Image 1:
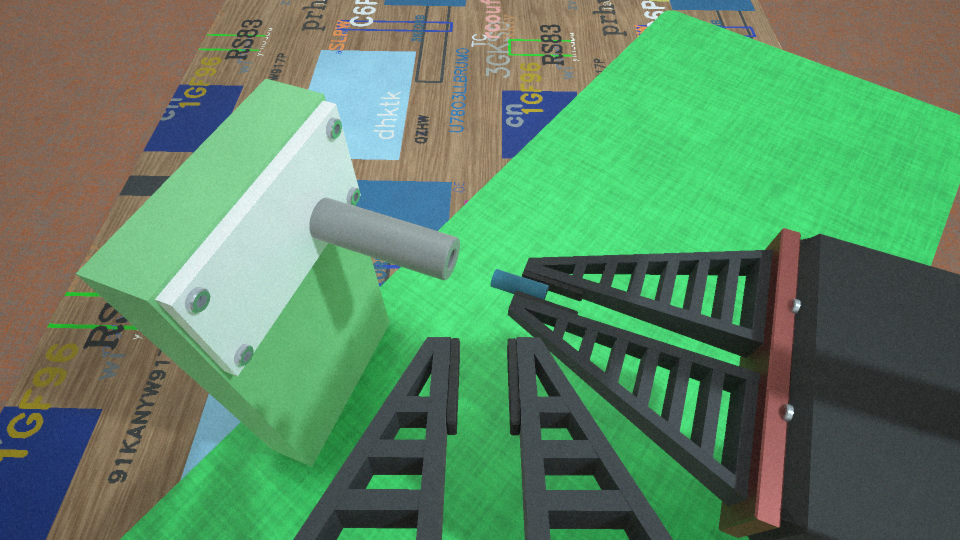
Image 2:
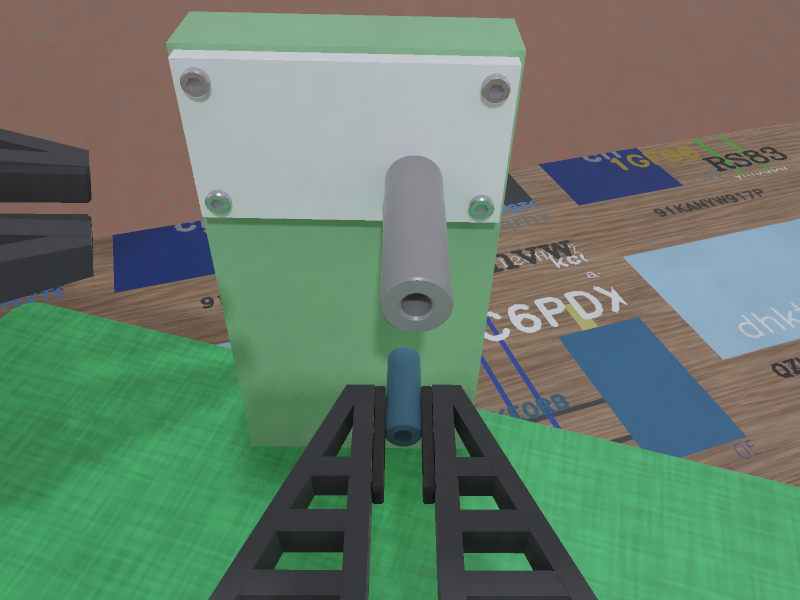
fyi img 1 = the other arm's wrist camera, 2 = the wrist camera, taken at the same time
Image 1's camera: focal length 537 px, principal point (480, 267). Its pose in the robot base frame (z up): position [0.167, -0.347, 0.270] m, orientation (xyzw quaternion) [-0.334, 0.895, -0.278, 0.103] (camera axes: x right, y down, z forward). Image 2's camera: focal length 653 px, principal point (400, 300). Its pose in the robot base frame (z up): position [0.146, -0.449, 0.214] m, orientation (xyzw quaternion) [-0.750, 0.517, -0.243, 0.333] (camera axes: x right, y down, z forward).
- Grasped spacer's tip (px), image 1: (493, 277)
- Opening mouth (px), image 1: (452, 259)
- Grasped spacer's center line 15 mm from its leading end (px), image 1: (537, 292)
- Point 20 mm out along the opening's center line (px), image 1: (508, 277)
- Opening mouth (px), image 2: (416, 307)
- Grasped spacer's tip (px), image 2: (404, 358)
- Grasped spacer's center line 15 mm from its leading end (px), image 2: (403, 423)
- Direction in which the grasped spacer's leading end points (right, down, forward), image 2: [0.01, -0.66, 0.75]
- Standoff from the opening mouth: 16 mm
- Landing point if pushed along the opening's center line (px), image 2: (404, 303)
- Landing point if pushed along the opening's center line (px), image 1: (448, 263)
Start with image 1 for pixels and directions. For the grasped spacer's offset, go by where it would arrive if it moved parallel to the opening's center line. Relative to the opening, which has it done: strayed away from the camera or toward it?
toward
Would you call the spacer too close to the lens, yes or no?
Yes
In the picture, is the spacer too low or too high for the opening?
It's too low in the picture.
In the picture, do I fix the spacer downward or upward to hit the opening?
Fix it upward in the picture.
